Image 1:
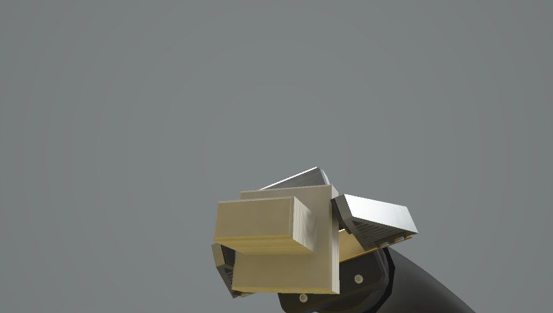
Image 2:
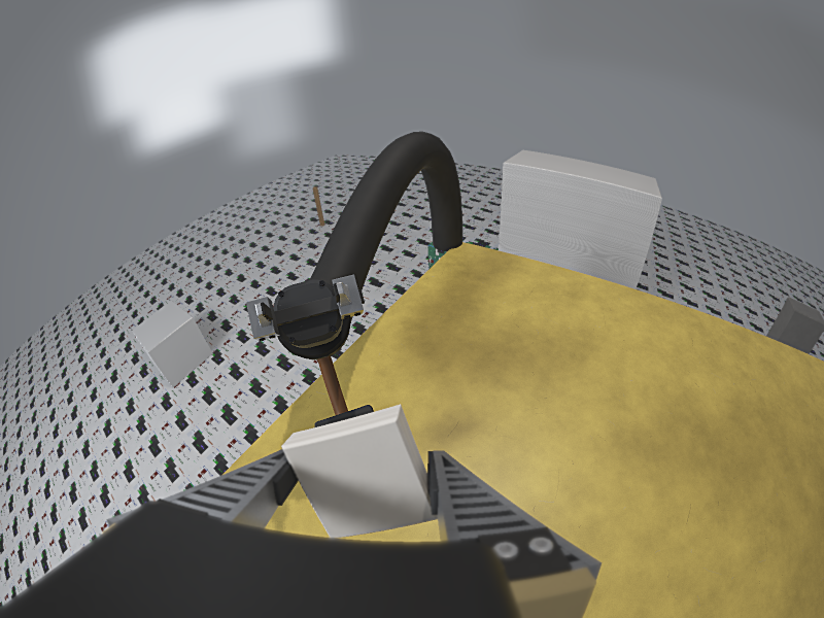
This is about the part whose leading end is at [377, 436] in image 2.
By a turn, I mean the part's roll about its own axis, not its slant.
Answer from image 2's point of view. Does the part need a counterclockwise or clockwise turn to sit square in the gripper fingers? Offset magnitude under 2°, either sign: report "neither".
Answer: clockwise

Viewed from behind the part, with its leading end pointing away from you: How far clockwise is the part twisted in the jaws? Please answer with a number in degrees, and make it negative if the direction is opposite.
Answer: -19
